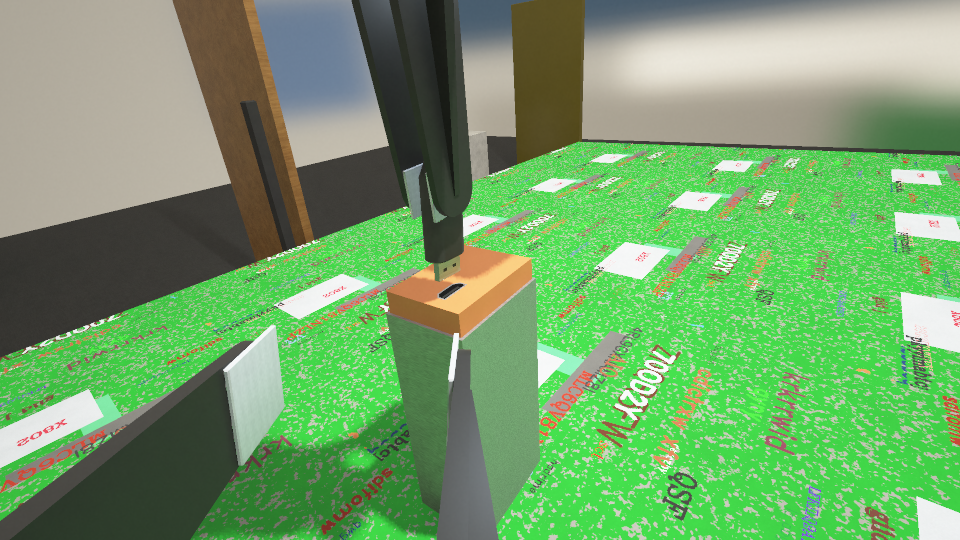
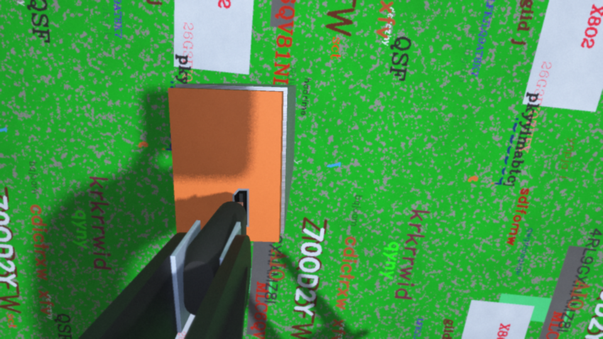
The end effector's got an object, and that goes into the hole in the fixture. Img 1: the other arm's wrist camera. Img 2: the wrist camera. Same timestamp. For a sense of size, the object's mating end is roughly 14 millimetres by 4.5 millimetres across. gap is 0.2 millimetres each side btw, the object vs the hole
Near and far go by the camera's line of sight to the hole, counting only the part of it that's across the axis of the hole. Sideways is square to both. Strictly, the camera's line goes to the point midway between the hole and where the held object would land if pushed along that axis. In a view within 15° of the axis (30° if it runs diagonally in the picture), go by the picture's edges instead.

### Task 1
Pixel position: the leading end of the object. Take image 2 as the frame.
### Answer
(236, 220)
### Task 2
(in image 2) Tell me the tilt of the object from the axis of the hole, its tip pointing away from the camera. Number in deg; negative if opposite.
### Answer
4
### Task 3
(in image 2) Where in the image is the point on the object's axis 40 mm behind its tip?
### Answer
(208, 270)
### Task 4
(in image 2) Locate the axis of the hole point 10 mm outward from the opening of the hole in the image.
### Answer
(235, 217)
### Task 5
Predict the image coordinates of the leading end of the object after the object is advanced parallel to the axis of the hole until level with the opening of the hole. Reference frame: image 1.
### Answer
(448, 292)
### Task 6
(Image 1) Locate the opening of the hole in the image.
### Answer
(450, 290)
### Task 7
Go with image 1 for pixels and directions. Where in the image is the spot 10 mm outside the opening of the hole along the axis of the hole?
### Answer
(448, 269)
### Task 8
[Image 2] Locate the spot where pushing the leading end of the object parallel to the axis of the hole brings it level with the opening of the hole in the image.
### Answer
(240, 212)
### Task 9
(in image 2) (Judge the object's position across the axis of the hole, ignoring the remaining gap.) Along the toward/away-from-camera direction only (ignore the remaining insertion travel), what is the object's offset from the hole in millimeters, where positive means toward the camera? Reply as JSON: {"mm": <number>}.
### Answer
{"mm": -1.6}
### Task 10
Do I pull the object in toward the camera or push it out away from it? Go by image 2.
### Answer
Pull it in toward the camera, 1.6 mm.
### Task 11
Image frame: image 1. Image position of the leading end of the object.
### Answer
(446, 275)
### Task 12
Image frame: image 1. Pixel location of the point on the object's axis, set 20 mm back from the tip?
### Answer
(443, 230)
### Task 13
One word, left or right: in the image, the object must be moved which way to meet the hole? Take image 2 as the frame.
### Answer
left
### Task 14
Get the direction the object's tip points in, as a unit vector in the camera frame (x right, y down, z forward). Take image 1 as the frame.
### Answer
[0.04, 0.93, 0.38]
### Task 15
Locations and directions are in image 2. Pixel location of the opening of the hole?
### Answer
(240, 207)
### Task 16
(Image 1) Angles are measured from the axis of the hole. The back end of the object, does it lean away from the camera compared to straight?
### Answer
Yes
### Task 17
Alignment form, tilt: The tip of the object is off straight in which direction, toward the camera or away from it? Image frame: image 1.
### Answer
The tip is off straight by 2° toward the camera.
